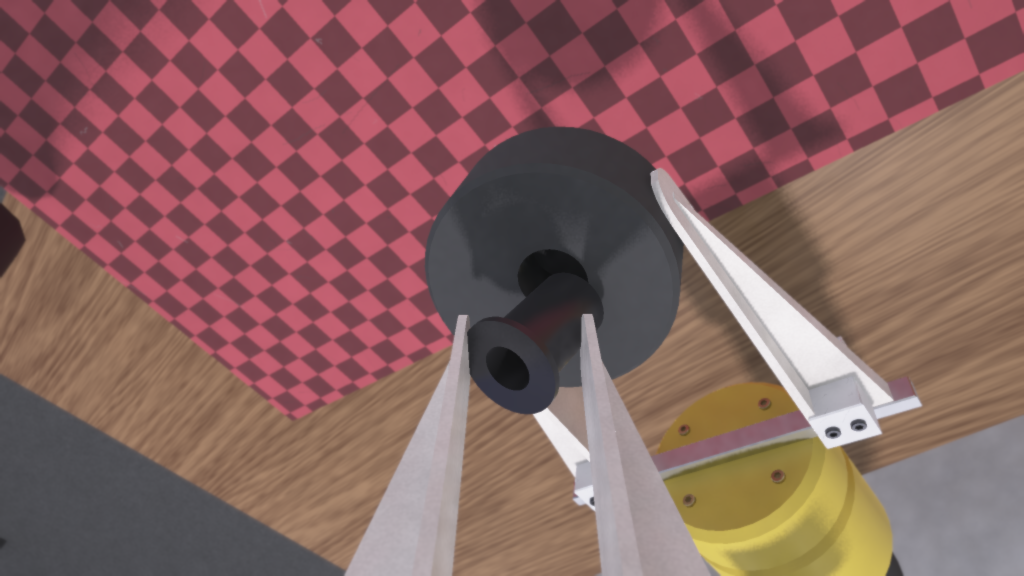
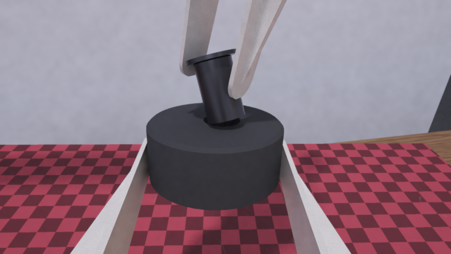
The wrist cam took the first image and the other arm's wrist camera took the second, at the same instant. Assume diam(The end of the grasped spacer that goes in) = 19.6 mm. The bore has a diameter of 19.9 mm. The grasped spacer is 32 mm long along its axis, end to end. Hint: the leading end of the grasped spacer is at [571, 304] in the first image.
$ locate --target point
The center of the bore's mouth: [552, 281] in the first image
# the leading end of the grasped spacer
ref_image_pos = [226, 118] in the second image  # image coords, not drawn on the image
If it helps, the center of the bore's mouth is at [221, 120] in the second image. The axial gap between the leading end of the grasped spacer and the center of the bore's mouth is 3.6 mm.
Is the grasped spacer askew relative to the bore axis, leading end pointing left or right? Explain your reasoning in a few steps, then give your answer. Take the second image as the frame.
Leading end at [226, 118]
30 mm back along its center line: [212, 60]
If it were straight, that would be at [228, 58]
The difference has a component of 16.4 px left
At about 2.05 px/mm, that's 16.4 / 2.05 = 8.0 mm
Its tail end leans asin(8.0 / 30) = 15° that way, so its leading end points right
Answer: Right

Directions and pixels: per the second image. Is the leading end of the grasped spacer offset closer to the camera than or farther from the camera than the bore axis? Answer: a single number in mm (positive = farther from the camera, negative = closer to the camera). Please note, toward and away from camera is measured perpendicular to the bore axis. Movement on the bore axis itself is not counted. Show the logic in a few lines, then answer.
The second image: leading end at [226, 118], bore at [221, 120]
The first image: leading end at [571, 304], bore at [552, 281]
Let g be the gap along the axis, d the offset away from the second image's camera, and s the offset to the right in the second image
s ≈ 2.4 mm
In the second image it looks 1.0 mm out along the axis: 0.94 g + 0.34 d = 1.0
In the first image it looks 7.1 mm across the axis (right is positive): -0.77 d + 0.64 s = 7.1
Solving: g = 3.7 mm, d = -7.2 mm
Answer: -7.2

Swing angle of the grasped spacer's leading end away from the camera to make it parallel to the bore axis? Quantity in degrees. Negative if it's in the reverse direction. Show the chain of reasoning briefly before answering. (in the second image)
If it were straight, the grasped spacer would be seen about 71° from end-on
It's seen about 81° from end-on
Its tail end leans 81 - 71 = 10° farther from the camera, so its leading end points closer to the camera
Answer: +10

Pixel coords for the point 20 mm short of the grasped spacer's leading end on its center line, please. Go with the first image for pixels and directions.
[533, 342]

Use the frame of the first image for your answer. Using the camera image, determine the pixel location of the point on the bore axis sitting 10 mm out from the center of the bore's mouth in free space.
[545, 300]

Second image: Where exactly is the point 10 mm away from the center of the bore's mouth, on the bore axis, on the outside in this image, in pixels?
[222, 102]

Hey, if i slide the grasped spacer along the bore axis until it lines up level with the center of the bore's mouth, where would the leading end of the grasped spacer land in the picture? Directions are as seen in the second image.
[226, 124]

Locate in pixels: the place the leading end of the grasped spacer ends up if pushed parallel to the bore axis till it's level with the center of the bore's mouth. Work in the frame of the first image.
[573, 297]

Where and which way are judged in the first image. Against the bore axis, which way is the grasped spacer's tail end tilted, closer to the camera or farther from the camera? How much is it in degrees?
5° farther

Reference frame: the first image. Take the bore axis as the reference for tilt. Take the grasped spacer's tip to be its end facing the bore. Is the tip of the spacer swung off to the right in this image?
Yes.

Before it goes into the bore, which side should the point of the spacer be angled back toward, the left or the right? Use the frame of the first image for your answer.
It should be angled back toward the left.
